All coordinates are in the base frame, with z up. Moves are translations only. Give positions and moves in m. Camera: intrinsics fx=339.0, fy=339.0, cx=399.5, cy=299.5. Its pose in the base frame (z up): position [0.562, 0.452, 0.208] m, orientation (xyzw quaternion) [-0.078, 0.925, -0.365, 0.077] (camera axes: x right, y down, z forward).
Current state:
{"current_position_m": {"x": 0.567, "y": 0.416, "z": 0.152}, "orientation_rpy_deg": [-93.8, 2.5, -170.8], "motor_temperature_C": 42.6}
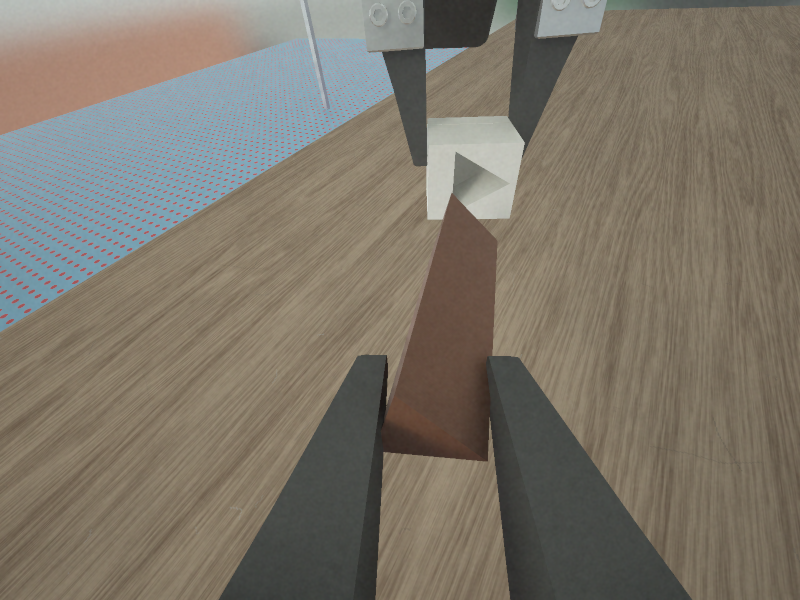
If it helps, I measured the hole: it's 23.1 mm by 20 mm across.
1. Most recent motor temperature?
42.6 C
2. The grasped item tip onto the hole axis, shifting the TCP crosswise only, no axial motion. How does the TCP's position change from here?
{"x": -0.007, "y": -0.001, "z": 0.000}
